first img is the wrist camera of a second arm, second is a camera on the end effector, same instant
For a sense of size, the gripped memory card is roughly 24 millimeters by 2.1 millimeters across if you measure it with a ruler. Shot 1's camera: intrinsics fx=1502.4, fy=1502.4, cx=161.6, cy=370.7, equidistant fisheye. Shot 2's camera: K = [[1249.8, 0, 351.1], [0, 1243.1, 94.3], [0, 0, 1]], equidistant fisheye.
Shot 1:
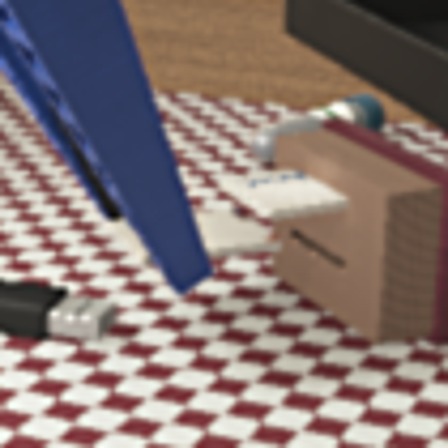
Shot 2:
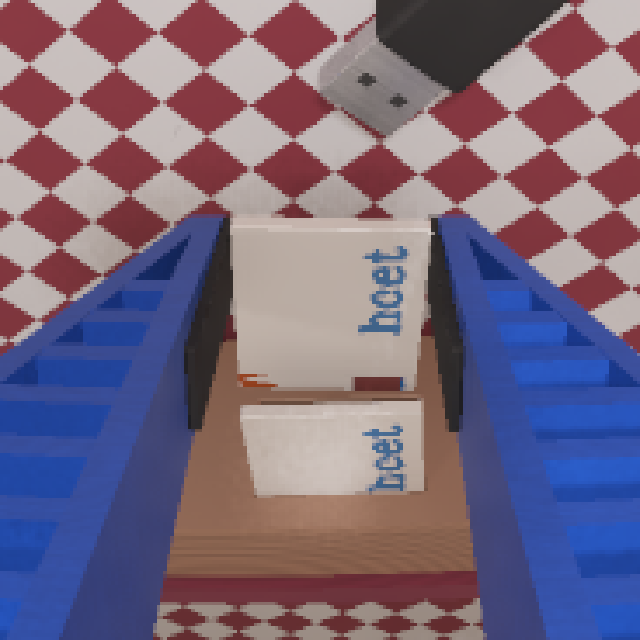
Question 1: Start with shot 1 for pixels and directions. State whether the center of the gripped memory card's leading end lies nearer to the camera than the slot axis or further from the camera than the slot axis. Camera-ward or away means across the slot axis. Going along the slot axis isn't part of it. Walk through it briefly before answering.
Shot 1: leading end at [260, 227], slot at [316, 249]
Shot 2: leading end at [326, 384], slot at [340, 405]
Let g be the gap along the axis, d the offset away from shot 1's camera, and s the offset downward in shot 1
s ≈ -6.8 mm
In shot 1 it looks 11.6 mm out along the axis: 0.87 g + 0.49 d + 0.01 s = 11.6
In shot 2 it looks -1.6 mm across the axis (right is positive): 0.95 d - 0.3 s = -1.6
Solving: g = 15.6 mm, d = -3.8 mm
Answer: nearer
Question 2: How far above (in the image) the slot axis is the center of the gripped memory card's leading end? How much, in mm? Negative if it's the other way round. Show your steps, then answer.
Leading end at [260, 227], slot at [316, 249]
Gap along the axis ≈ 15.5 mm
Pushed straight in, it lands at [319, 219]
Its miss has a component of 29.5 px toward the top of the picture
Scale that way ≈ 4.36 px/mm
Offset = 29.5 / 4.36 = 6.8 mm
Answer: 6.8
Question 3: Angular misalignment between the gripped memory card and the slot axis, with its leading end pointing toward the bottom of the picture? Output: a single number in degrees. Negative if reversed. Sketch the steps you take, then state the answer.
Leading end at [260, 227]
30 mm back along its center line: [133, 242]
If it were straight, that would be at [137, 246]
The difference has a component of 4.6 px toward the top of the picture
At about 4.63 px/mm, that's 4.6 / 4.63 = 1.0 mm
Its back end leans asin(1.0 / 30) = 2° that way, so its leading end points toward the bottom of the picture
Answer: 2
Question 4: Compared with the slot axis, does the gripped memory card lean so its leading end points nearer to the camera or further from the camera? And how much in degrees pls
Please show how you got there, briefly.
If it were straight, the gripped memory card would be seen about 63° from end-on
It's seen about 67° from end-on
Its back end leans 67 - 63 = 4° further from the camera, so its leading end points nearer to the camera
Answer: 4° nearer
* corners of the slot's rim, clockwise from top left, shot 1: [290, 228], [344, 261], [343, 271], [290, 238]
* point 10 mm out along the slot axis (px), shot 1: [278, 255]
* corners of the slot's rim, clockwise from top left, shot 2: [260, 400], [421, 395], [421, 408], [259, 413]
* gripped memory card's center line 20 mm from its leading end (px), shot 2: [329, 289]
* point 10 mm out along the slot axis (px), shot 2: [336, 364]
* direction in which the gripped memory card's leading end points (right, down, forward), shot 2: [-0.03, 0.77, 0.64]
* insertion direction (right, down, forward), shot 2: [0.05, 0.77, 0.64]
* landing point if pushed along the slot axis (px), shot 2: [333, 446]
